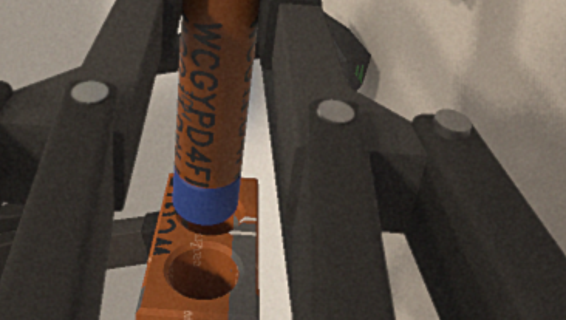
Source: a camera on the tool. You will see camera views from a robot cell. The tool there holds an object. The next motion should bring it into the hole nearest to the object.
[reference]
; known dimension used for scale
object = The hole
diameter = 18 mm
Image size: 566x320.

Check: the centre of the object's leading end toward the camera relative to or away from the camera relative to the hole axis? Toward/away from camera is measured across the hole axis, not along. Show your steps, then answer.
Leading end at [205, 201], hole at [203, 268]
Gap along the axis ≈ 15.6 mm
Pushed straight in, it lands at [203, 253]
Its miss has a component of 15.4 px away from the camera
Scale that way ≈ 2.8 px/mm
Offset = 15.4 / 2.8 = 5.5 mm
So: Away
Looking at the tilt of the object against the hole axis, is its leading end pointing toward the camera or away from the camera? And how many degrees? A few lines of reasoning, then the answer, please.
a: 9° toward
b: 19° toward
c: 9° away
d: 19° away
Leading end at [205, 201]
50 mm back along its center line: [218, 32]
If it were straight, that would be at [212, 16]
The difference has a component of 12.2 px toward the camera
At about 1.49 px/mm, that's 12.2 / 1.49 = 8.2 mm
Its tail end leans asin(8.2 / 50) = 9° that way, so its leading end points away from the camera
So: c
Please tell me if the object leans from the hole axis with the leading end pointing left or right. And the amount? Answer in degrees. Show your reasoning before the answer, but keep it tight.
Leading end at [205, 201]
50 mm back along its center line: [218, 32]
If it were straight, that would be at [212, 16]
The difference has a component of 6.6 px right
At about 4.37 px/mm, that's 6.6 / 4.37 = 1.5 mm
Its tail end leans asin(1.5 / 50) = 2° that way, so its leading end points left
So: 2° left
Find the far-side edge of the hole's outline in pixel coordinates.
[204, 244]
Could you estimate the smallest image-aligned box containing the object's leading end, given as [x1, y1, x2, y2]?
[176, 180, 233, 224]
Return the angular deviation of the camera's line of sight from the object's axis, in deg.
45
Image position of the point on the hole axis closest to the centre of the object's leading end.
[205, 215]
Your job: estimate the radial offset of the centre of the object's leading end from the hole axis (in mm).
5.5
